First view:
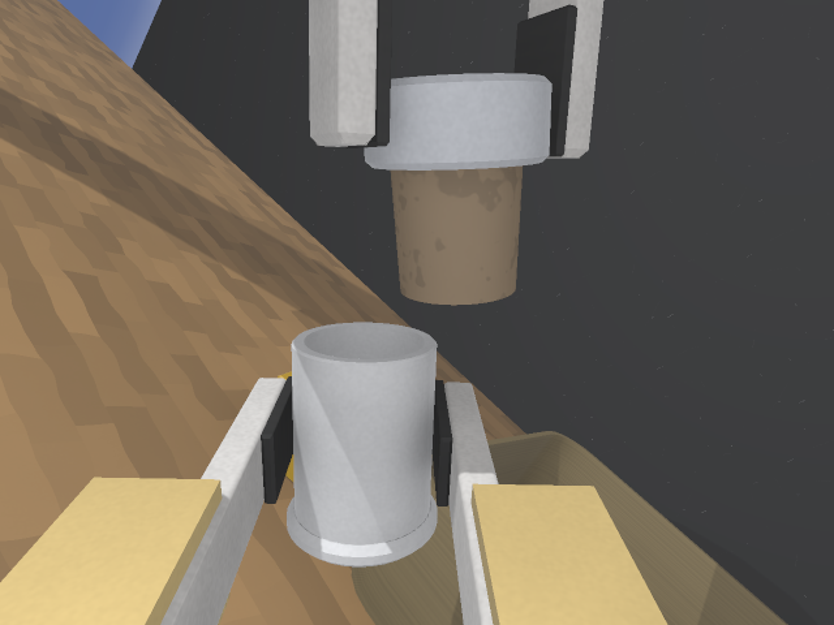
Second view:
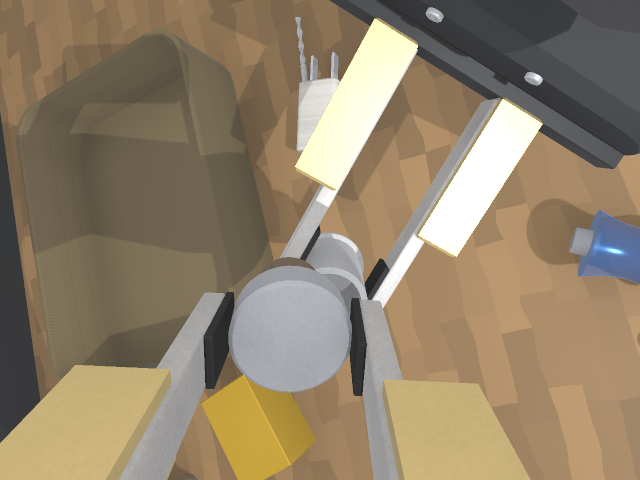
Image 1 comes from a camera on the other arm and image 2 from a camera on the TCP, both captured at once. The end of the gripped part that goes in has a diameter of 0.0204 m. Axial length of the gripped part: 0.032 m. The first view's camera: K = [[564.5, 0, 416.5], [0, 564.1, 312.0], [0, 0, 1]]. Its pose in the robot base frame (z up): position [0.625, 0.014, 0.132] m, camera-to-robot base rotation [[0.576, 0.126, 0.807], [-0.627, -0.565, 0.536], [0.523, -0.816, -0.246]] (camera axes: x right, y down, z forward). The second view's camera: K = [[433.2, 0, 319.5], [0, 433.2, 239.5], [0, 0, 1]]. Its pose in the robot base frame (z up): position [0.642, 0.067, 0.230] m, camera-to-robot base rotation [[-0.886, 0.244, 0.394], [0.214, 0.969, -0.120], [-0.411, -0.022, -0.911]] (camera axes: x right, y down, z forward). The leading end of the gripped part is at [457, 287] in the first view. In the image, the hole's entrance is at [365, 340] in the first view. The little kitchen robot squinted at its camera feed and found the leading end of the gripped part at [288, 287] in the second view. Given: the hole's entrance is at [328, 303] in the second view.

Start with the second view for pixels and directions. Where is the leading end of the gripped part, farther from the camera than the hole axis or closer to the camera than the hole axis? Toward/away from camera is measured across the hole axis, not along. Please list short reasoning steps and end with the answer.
The second view: leading end at [288, 287], hole at [328, 303]
The first view: leading end at [457, 287], hole at [365, 340]
Let g be the gap along the axis, d the offset away from the second view's camera, and s the offset to the right in the second view
s ≈ -13.0 mm
In the second view it looks -5.0 mm out along the axis: 0.43 g + 0.9 d + 0.09 s = -5.0
In the first view it looks 8.9 mm out along the axis: 0.96 g + 0.27 d - 0.1 s = 8.9
Solving: g = 10.5 mm, d = -9.3 mm
=> Closer
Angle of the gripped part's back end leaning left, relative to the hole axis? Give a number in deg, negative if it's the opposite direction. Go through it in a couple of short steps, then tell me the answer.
Leading end at [288, 287]
30 mm back along its center line: [291, 335]
If it were straight, that would be at [278, 339]
The difference has a component of 12.3 px right
At about 4.29 px/mm, that's 12.3 / 4.29 = 2.9 mm
Its back end leans asin(2.9 / 30) = 6° that way, so its leading end points left
=> -6
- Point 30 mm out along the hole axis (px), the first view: [367, 165]
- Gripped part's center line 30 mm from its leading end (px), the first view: [455, 98]
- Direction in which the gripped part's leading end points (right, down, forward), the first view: [0.04, 0.95, 0.31]
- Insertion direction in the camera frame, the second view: [0.01, -0.30, 0.95]
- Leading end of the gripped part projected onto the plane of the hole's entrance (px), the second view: [291, 274]
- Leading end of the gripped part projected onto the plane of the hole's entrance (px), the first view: [454, 347]
